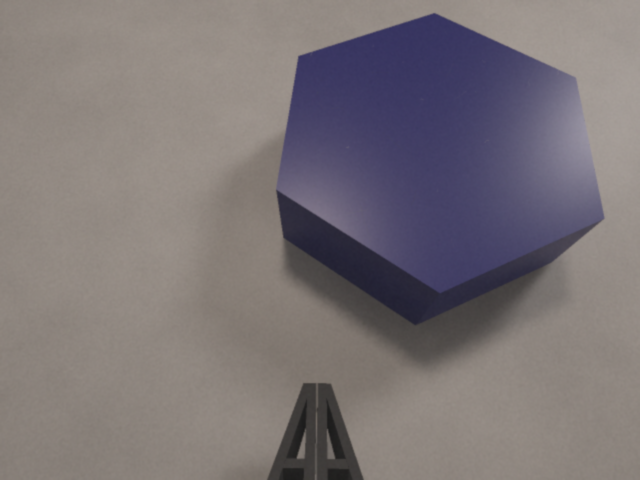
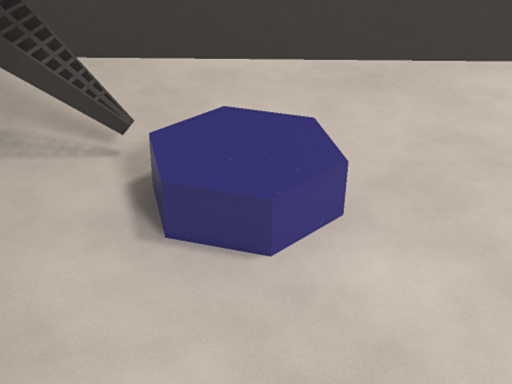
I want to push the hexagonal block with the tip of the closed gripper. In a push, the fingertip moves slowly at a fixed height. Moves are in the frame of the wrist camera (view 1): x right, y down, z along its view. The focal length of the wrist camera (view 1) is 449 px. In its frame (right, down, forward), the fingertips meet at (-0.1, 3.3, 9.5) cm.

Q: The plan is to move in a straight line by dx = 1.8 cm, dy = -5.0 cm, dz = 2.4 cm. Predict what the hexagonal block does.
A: It slides, and turns clockwise by about 10° (seen from above).
